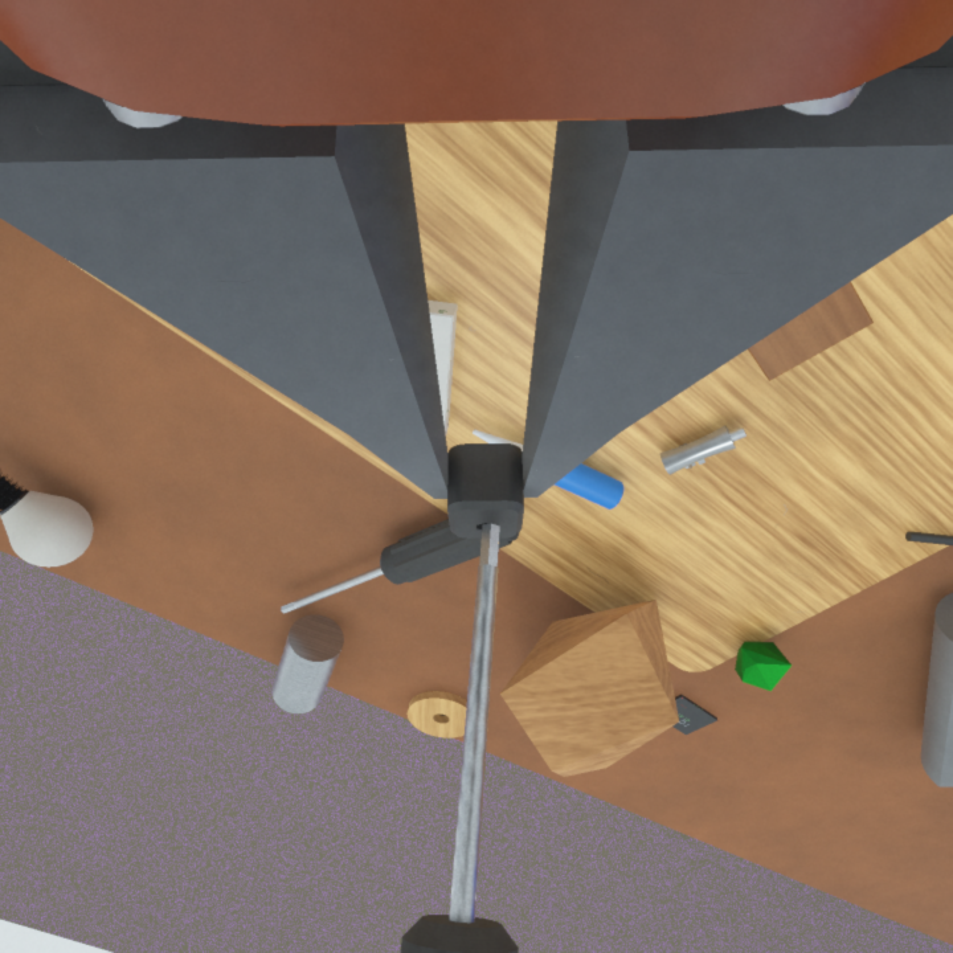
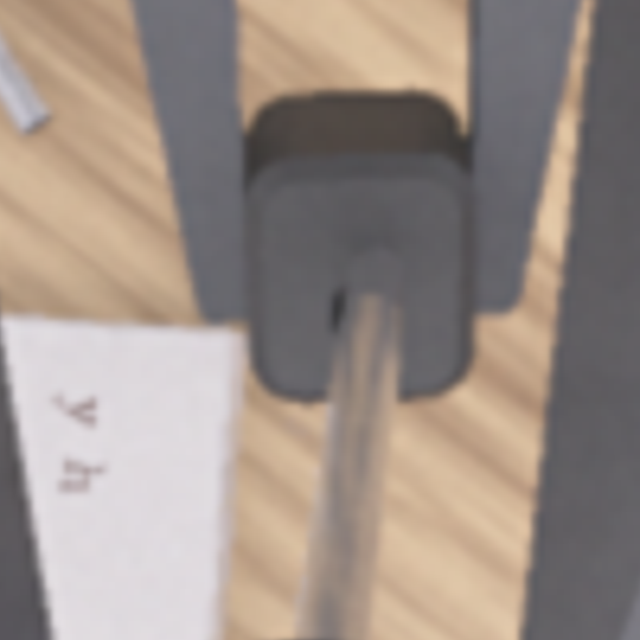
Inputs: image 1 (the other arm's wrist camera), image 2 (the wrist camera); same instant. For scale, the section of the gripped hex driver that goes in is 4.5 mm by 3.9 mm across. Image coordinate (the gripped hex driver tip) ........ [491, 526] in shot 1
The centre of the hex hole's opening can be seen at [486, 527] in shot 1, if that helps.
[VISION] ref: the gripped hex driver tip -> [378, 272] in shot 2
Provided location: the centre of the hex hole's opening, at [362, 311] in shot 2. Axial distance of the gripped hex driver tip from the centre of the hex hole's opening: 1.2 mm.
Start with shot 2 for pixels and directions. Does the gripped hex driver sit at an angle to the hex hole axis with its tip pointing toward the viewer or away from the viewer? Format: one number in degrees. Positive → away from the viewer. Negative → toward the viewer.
+1
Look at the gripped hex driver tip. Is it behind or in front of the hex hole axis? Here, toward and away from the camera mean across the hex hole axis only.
In front
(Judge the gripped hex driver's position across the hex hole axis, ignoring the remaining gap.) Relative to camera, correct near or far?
Far
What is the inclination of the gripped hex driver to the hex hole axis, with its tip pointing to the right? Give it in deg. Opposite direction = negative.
+5
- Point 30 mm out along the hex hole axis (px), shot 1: [487, 658]
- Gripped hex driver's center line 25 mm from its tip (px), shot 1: [483, 635]
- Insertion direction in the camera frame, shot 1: [-0.01, -0.88, 0.47]
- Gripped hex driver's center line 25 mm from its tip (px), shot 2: [361, 408]
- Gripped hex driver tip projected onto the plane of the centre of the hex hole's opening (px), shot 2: [377, 266]
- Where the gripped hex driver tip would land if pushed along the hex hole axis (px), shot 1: [491, 521]
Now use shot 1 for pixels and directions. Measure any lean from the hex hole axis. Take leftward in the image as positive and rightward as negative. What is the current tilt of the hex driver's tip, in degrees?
-5°
